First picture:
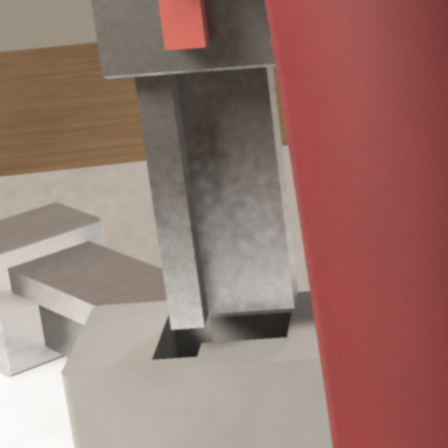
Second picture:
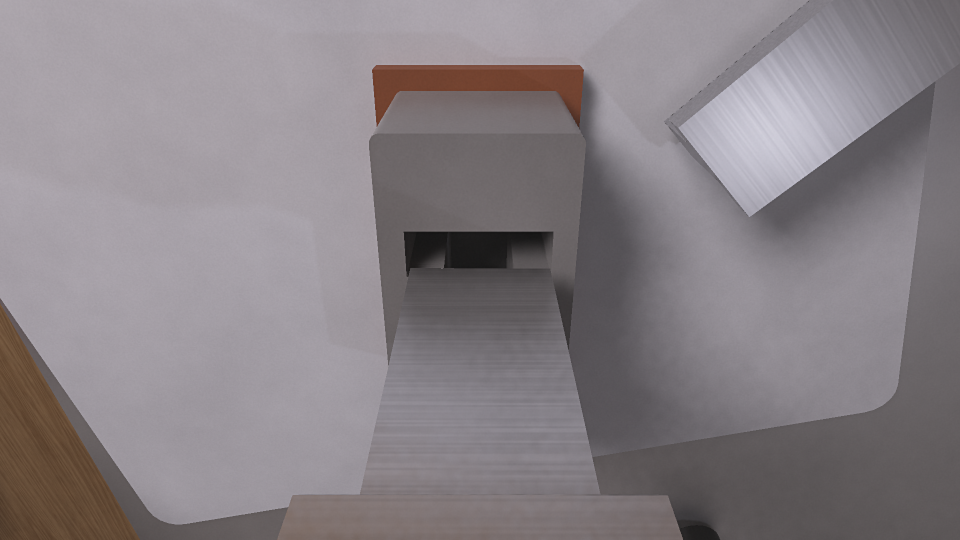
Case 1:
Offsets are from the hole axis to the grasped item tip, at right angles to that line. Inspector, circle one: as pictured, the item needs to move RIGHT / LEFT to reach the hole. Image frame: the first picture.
Left
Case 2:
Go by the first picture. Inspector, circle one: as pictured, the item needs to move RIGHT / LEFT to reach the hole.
Left
